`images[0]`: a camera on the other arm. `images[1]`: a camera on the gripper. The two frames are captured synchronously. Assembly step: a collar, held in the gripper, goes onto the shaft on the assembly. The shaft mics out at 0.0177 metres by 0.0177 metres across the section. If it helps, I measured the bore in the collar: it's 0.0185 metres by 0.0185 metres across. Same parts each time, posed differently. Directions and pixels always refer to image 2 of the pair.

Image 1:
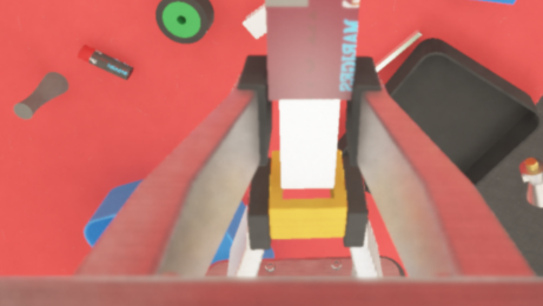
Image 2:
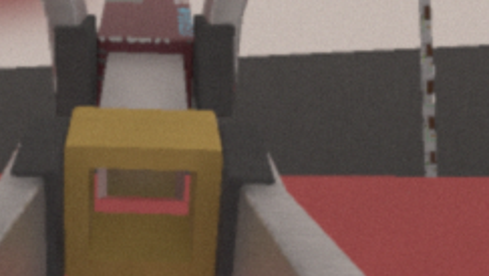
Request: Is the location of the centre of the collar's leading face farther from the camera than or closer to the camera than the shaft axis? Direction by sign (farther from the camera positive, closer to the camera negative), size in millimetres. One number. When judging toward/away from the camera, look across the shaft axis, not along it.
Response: 0
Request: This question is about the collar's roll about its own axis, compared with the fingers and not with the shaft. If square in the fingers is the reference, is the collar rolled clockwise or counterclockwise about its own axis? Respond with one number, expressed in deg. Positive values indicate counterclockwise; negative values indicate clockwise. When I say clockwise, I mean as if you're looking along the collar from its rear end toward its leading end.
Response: 0
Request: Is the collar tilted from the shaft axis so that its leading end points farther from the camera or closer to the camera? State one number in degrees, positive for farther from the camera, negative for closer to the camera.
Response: 0
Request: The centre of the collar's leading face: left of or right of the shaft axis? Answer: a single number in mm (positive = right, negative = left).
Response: 0
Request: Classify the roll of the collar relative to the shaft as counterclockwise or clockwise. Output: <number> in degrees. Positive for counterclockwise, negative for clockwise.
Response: 0
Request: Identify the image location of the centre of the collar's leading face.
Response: (142, 171)
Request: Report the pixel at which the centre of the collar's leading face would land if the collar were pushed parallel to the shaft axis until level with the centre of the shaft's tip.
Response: (142, 164)
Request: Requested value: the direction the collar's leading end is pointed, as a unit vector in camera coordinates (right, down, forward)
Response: [0.01, -0.39, 0.92]
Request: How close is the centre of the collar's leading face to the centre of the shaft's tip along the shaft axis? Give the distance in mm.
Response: 3 mm

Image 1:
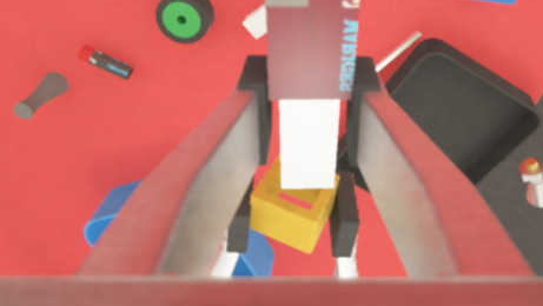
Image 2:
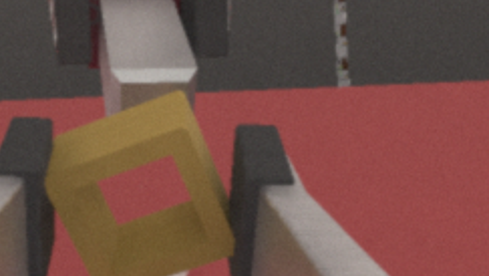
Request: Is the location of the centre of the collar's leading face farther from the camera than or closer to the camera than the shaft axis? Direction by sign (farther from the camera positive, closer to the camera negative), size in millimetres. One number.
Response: 5
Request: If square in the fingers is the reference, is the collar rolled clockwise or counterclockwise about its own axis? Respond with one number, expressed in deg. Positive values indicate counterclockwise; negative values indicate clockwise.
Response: 24
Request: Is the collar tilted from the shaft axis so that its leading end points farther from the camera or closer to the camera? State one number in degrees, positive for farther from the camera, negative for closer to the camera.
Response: 7
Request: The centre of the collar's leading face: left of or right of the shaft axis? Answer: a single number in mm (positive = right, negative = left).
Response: -4
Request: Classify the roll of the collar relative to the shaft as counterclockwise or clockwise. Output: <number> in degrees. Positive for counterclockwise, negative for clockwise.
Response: 24
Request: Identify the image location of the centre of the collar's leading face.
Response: (143, 171)
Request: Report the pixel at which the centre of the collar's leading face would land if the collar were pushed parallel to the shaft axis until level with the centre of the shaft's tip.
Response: (136, 134)
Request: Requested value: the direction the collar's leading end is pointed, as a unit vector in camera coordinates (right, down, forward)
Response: [0.02, -0.39, 0.92]
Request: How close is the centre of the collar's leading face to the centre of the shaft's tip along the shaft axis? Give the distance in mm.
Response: 14 mm

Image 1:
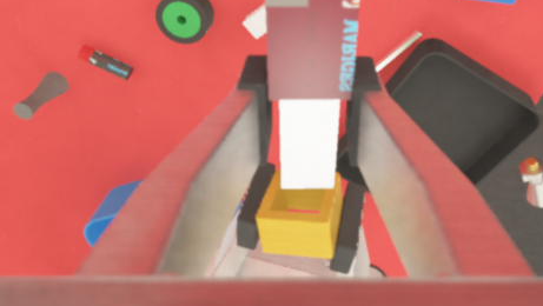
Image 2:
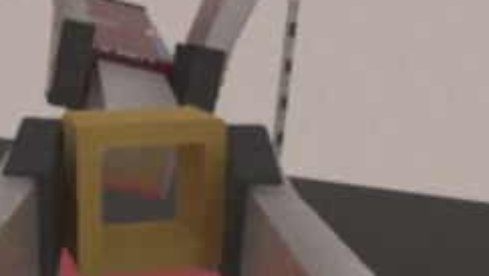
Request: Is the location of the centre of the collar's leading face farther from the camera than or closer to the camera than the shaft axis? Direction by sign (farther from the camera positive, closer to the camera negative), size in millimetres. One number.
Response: -1
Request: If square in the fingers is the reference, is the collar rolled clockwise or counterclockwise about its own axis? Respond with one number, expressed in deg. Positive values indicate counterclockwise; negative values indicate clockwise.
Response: 2
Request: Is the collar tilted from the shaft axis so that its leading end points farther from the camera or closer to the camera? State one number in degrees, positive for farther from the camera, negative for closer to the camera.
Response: 7
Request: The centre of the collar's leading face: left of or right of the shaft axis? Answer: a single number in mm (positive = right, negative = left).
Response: -2
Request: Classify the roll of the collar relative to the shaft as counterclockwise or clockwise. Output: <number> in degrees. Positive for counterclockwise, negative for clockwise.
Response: 14
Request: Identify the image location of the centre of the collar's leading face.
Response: (130, 176)
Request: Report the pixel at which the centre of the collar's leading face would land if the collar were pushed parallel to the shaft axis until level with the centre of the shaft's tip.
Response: (125, 153)
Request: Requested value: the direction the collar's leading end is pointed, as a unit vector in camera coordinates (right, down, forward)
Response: [-0.26, -0.13, 0.96]
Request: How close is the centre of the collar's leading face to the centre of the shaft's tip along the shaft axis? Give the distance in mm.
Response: 12 mm
